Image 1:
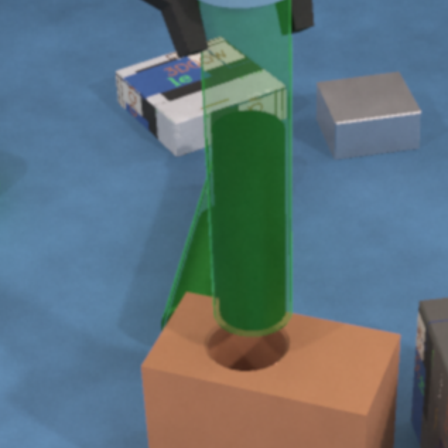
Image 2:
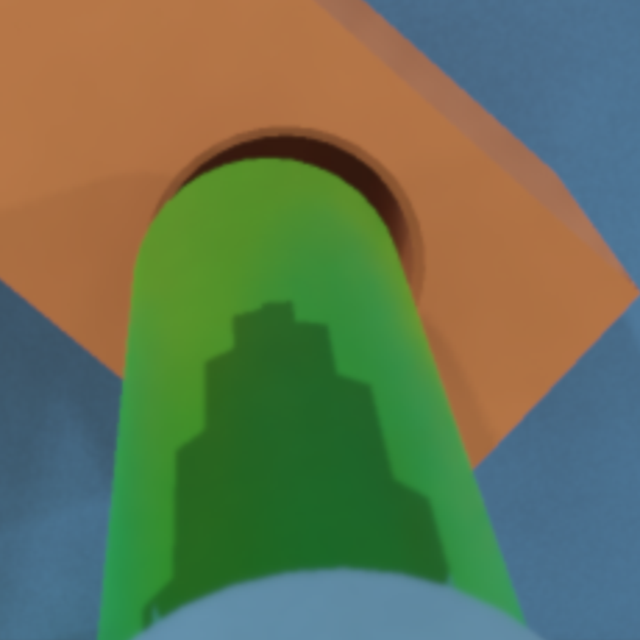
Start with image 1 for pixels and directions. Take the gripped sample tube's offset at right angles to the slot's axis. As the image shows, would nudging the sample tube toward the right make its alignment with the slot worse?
Yes
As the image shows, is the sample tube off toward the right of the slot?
Yes
